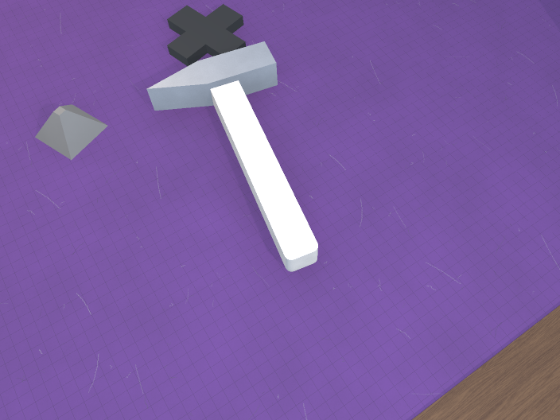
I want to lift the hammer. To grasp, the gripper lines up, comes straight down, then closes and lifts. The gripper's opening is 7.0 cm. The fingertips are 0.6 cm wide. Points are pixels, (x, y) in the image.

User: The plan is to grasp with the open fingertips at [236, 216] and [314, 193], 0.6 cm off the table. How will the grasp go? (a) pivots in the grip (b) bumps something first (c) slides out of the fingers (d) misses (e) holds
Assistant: a
